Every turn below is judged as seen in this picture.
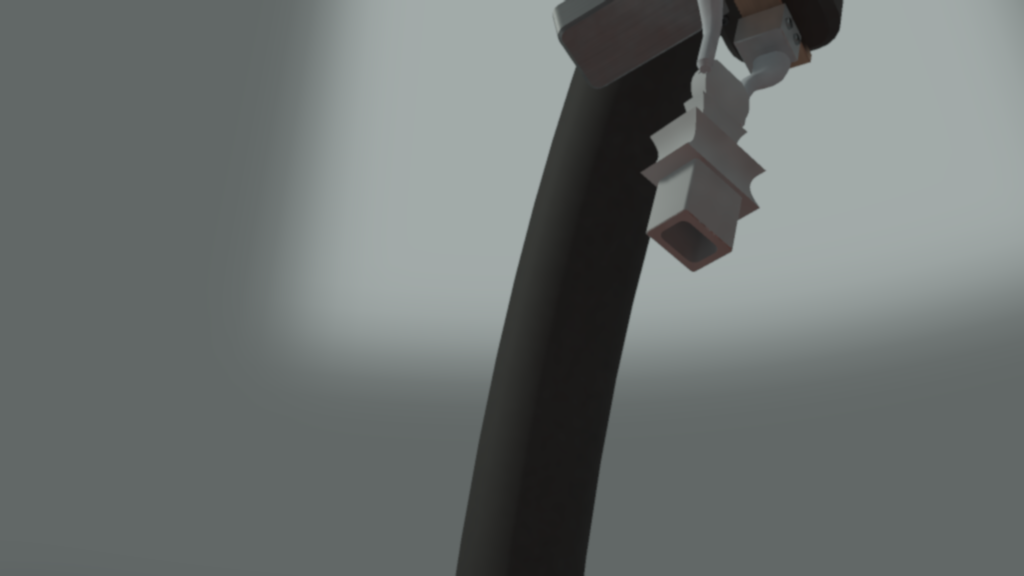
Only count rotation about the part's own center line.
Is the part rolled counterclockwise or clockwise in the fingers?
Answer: Counterclockwise
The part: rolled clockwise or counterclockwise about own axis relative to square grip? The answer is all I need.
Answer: Counterclockwise
